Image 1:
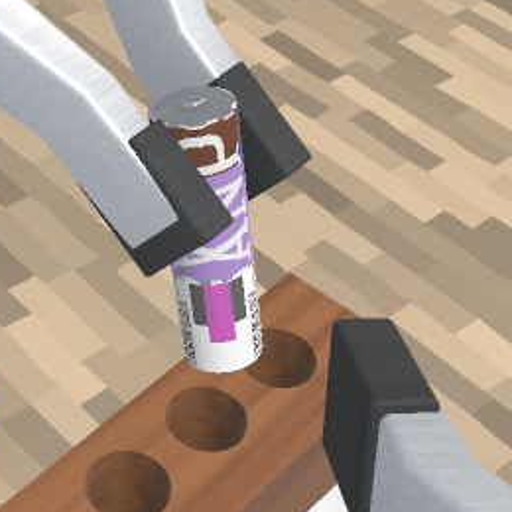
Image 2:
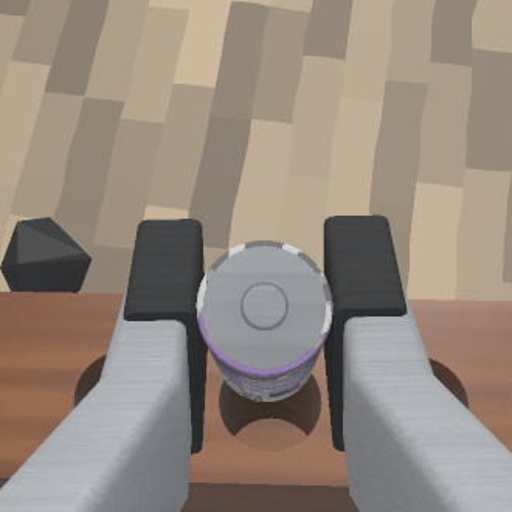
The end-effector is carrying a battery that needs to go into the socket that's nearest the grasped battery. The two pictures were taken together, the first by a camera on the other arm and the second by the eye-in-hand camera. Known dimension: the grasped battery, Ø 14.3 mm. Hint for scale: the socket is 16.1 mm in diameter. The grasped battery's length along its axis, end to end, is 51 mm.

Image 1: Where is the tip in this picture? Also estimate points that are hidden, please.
[223, 349]
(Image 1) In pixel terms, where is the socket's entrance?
[206, 418]
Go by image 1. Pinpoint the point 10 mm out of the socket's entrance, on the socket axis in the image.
[213, 385]
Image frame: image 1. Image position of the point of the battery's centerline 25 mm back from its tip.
[208, 235]
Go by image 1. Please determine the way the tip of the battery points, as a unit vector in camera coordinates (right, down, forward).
[0.19, 0.82, 0.54]
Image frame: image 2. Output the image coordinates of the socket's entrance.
[270, 401]
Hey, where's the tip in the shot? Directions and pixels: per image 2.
[265, 351]
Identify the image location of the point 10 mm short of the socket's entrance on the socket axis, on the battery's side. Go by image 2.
[269, 378]
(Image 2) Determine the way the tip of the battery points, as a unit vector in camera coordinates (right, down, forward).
[0.03, 0.24, 0.97]
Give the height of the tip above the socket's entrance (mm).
20.1
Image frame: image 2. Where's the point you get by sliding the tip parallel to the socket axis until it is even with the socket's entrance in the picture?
[266, 399]
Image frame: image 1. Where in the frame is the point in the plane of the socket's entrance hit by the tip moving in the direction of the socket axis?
[208, 417]
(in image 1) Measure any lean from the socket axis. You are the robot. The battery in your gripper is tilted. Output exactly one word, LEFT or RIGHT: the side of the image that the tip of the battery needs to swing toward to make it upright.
LEFT
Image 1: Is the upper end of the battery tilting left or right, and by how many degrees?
Left, 15 degrees
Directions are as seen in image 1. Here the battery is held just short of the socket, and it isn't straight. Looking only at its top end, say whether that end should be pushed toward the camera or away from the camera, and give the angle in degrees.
Toward the camera, 8°
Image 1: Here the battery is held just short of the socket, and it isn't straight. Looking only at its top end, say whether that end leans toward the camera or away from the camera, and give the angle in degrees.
Away from the camera, 8°
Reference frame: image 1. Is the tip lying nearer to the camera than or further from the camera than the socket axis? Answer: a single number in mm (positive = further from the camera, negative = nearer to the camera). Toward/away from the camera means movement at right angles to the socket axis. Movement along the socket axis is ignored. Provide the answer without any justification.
0.3
